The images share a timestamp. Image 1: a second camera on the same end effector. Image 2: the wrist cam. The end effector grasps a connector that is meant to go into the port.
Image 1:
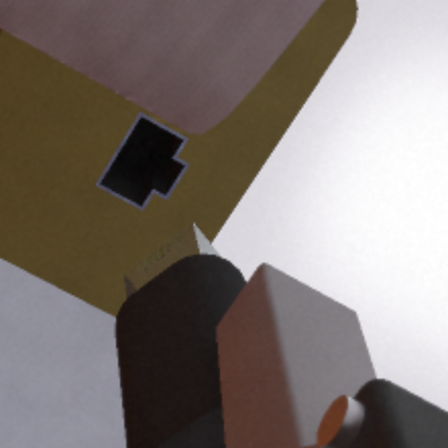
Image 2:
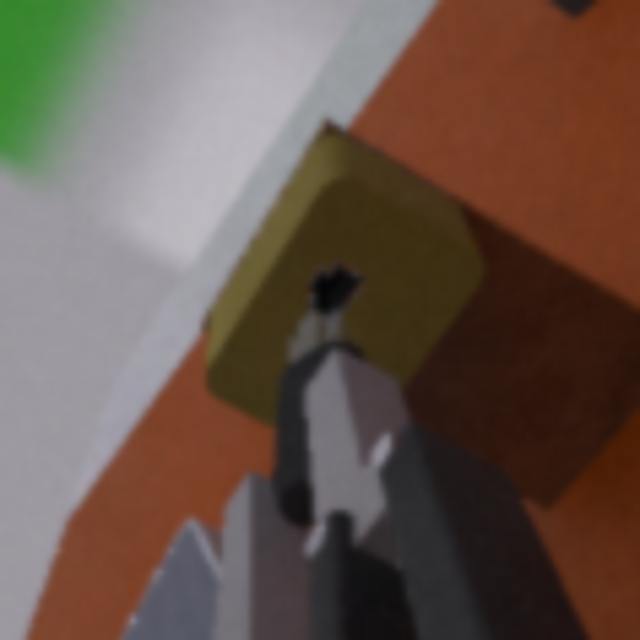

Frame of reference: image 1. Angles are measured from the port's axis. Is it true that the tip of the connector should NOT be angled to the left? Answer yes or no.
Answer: yes
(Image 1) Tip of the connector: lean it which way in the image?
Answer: Right
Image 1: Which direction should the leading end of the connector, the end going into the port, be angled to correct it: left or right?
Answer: right
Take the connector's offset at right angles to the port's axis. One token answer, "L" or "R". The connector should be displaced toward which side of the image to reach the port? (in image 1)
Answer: L
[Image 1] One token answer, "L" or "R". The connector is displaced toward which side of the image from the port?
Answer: R
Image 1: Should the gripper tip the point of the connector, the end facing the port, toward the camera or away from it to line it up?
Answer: Toward the camera
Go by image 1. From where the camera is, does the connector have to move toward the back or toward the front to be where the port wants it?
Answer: front
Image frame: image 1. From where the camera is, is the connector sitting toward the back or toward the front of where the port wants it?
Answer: back
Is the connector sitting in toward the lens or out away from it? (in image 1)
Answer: out
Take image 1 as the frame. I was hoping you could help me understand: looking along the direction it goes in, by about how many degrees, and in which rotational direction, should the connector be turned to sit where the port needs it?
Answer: 22° counterclockwise
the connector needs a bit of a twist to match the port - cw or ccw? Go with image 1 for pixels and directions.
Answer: ccw
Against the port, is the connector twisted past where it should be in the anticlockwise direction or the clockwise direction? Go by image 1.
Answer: clockwise
